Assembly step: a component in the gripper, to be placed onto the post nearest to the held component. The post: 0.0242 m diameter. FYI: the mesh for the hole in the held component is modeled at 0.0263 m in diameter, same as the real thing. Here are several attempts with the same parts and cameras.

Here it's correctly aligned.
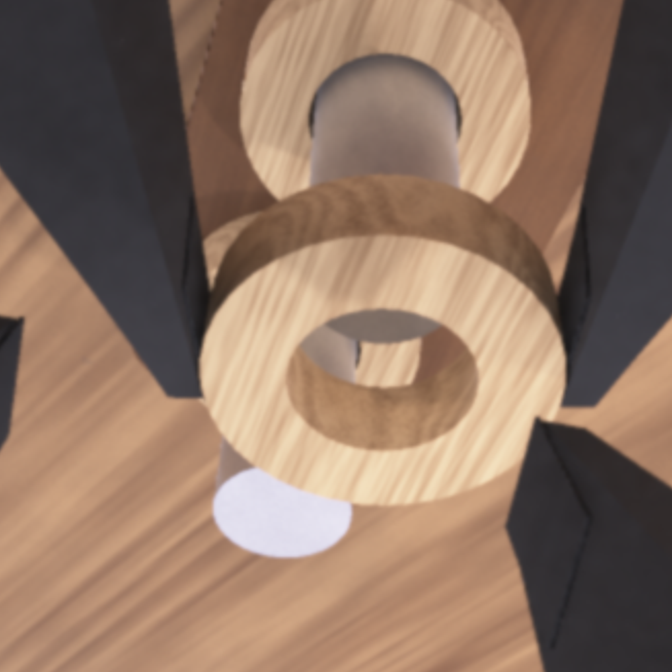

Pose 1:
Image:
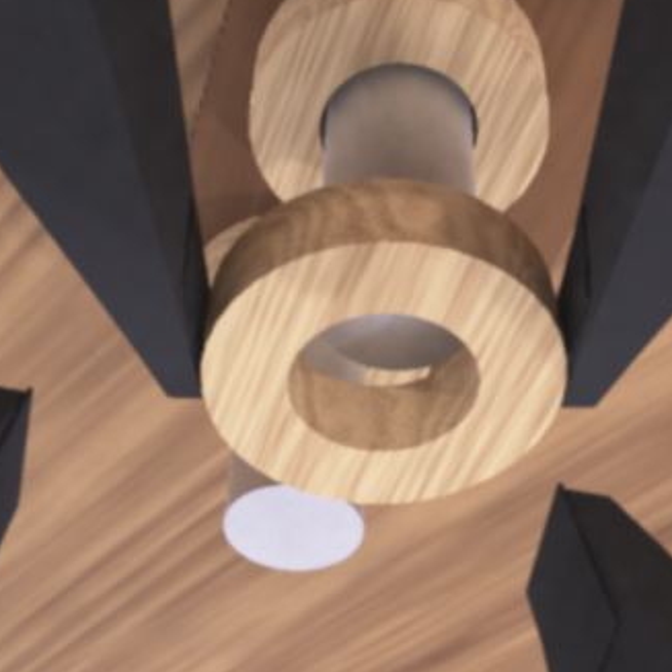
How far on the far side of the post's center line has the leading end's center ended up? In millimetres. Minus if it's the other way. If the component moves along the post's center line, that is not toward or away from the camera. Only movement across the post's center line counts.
0.0
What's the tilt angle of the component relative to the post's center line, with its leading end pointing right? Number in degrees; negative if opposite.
-2
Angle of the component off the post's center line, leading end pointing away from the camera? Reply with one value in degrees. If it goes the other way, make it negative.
2
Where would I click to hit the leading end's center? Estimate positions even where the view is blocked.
[381, 320]
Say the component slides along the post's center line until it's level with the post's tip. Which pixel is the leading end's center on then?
[381, 312]
